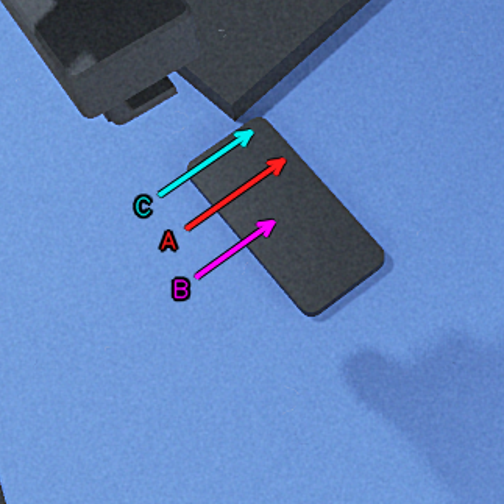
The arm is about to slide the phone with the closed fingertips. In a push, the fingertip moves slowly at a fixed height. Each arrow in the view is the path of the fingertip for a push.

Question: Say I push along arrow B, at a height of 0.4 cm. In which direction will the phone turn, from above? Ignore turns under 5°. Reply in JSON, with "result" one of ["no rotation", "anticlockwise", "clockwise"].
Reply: {"result": "no rotation"}

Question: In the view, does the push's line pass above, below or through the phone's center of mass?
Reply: Through it

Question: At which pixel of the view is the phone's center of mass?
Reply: (284, 213)

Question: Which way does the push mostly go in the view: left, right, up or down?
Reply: right

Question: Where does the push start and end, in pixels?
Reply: From (197, 276) to (272, 222)
